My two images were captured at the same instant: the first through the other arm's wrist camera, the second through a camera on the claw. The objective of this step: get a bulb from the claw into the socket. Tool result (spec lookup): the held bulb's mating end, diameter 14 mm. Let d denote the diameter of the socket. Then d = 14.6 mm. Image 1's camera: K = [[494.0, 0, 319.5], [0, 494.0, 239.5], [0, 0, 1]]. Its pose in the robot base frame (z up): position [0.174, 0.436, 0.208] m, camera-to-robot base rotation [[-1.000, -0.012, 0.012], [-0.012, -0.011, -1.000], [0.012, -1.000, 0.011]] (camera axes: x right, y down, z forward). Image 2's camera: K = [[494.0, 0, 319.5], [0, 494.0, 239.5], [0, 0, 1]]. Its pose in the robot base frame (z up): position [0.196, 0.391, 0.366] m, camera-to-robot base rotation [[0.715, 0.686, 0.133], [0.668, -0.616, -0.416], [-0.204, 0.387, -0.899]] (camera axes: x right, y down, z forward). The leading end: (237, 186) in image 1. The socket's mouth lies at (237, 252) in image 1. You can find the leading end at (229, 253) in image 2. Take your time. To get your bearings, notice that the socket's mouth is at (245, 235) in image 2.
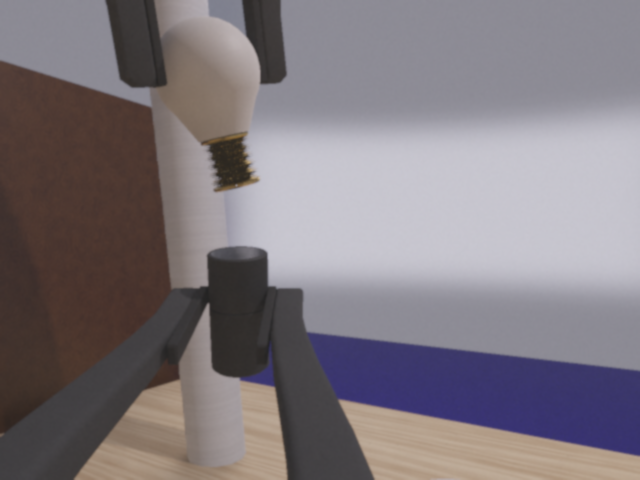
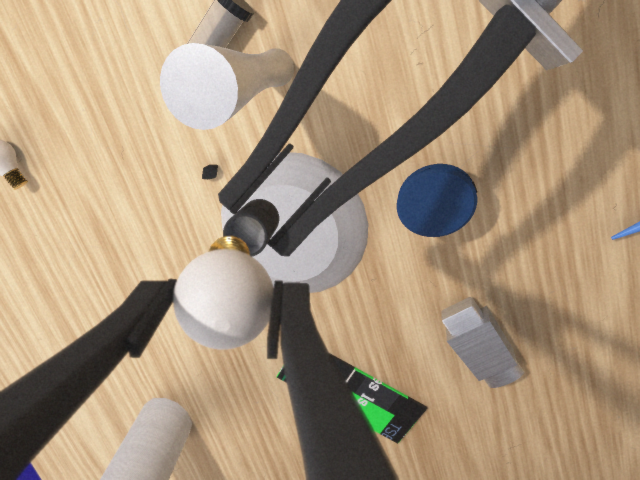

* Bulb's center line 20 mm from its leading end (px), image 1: (218, 114)
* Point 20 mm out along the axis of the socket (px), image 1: (235, 181)
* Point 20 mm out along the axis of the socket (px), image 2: (233, 249)
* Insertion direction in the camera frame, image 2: [0.05, -0.24, 0.97]
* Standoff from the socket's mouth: 0.0184 m
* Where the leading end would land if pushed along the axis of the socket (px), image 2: (240, 240)
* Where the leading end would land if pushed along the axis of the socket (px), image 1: (239, 250)
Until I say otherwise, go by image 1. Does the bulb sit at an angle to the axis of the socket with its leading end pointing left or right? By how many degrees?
Right, 13 degrees
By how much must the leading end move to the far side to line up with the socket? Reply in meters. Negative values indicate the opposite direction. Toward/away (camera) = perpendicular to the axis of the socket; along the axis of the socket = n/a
-0.0027
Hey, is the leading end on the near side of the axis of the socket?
No
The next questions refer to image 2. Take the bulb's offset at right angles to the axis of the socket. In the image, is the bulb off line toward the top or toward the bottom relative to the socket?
Toward the bottom
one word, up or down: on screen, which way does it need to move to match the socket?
up
